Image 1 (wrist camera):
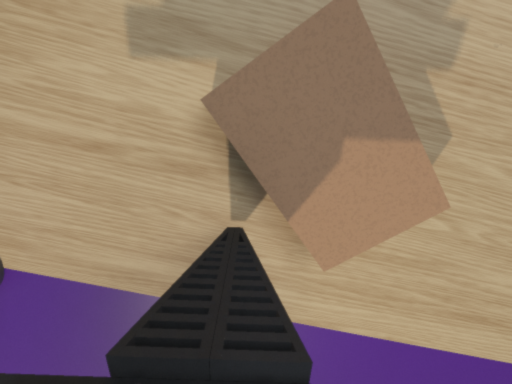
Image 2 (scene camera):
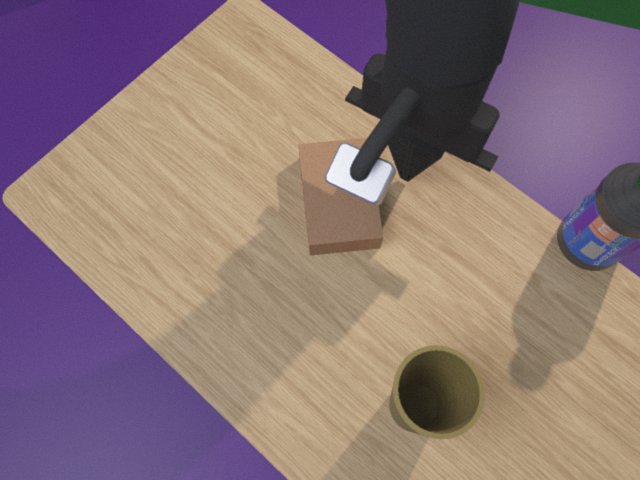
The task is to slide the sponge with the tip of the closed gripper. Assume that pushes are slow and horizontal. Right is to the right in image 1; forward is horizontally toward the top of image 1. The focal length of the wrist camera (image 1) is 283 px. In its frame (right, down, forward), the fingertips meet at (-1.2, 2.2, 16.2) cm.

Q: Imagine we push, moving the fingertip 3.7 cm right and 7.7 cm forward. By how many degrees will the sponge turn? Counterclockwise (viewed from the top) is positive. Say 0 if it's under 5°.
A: -38

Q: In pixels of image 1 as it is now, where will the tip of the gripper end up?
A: (310, 88)

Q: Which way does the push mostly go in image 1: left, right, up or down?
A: up
